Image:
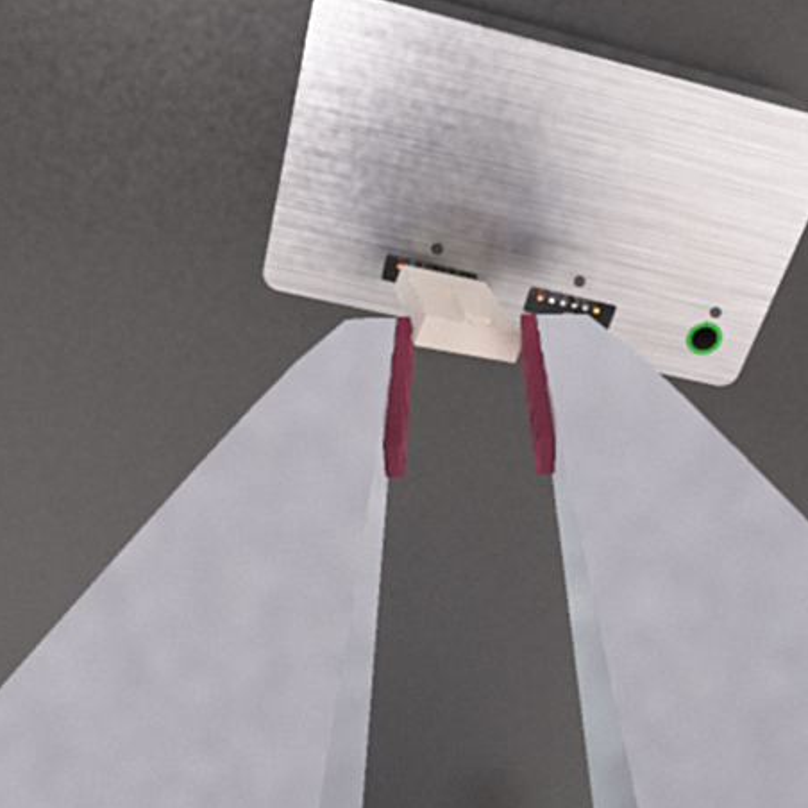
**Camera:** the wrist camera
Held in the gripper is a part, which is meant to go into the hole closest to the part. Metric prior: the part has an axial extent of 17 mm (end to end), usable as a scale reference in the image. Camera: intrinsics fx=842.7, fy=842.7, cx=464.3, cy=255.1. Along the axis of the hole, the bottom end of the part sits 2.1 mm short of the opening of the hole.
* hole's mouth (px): (429, 277)
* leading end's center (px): (440, 285)
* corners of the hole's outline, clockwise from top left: (386, 253), (478, 274), (470, 299), (380, 279)
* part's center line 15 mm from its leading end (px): (467, 332)
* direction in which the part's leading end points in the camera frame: [-0.29, -0.43, 0.85]
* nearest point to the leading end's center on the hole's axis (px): (429, 282)
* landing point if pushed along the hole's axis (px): (440, 279)
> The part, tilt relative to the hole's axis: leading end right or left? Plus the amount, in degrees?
left, 15 deg
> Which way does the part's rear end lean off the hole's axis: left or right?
right
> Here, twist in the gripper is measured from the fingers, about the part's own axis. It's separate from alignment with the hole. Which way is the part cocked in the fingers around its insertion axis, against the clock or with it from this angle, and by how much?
With the clock, 23°
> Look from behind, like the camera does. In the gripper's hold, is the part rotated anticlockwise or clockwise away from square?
It's rotated clockwise by 23 degrees.
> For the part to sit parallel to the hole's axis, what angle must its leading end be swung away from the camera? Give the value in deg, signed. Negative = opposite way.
4
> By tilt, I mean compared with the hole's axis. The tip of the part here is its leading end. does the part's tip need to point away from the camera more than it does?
yes
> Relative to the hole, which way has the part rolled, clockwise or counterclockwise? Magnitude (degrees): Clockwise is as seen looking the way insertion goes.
clockwise, 6 deg
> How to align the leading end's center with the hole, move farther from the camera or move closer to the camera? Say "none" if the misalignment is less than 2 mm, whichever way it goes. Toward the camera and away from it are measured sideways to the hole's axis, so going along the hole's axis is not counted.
none
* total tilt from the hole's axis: 15 deg
